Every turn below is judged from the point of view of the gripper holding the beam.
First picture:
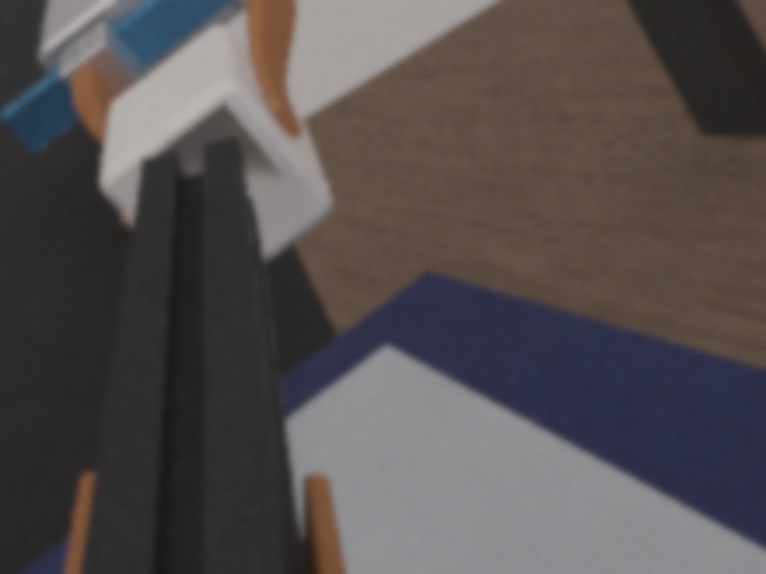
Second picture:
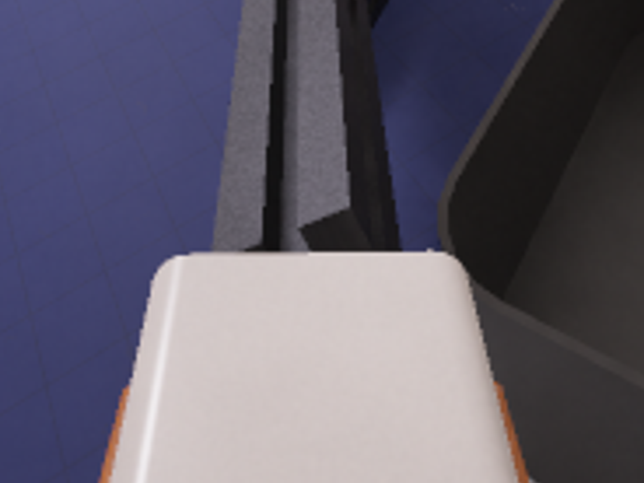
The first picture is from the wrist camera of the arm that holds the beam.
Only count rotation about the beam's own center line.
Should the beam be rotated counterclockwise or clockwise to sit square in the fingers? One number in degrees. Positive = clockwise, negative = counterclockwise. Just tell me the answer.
13
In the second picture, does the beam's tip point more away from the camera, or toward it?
Toward
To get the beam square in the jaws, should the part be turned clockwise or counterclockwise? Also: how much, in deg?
13° clockwise
